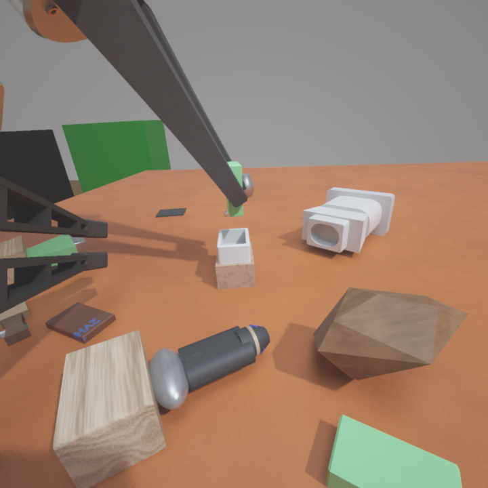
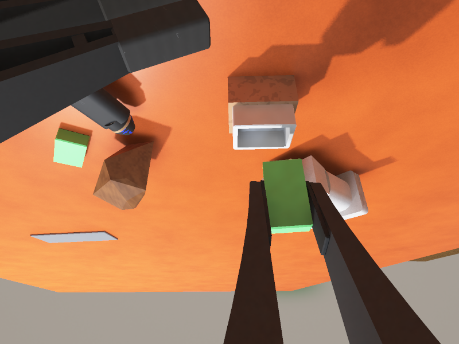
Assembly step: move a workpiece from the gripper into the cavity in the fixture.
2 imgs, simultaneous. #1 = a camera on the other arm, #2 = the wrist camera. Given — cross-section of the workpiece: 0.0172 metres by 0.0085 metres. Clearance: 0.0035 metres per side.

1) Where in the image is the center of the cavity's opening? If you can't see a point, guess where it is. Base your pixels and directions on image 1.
(233, 236)

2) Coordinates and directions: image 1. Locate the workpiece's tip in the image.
(234, 212)

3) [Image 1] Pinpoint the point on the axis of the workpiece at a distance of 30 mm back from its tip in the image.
(232, 164)

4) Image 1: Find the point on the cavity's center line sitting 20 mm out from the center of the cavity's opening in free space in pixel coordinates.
(231, 206)

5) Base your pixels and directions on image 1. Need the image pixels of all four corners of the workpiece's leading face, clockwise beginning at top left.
(228, 209), (238, 209), (242, 216), (230, 217)

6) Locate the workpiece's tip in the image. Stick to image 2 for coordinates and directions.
(281, 163)

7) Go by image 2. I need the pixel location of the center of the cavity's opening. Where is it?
(263, 138)

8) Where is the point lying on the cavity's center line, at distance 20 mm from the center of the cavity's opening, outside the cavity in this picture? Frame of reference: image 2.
(266, 175)

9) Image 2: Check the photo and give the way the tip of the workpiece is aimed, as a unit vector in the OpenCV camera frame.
[-0.04, -0.89, 0.45]

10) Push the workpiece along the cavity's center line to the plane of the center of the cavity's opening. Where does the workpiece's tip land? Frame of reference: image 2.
(278, 139)

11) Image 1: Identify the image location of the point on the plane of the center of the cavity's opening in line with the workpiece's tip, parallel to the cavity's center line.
(236, 232)

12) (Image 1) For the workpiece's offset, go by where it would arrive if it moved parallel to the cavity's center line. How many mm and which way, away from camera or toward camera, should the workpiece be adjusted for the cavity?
7.4 mm toward the camera.

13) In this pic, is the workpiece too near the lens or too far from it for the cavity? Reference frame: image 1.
Too far

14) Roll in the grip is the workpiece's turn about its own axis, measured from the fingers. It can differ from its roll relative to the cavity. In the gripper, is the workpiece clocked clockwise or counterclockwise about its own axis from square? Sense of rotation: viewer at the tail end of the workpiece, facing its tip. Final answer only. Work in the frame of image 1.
Counterclockwise

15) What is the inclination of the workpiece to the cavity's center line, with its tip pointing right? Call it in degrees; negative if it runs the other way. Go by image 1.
-1

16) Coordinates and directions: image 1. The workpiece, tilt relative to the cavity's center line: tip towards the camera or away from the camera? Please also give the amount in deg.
Towards, 1°

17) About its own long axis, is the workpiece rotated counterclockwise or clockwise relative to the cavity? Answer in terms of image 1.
Counterclockwise
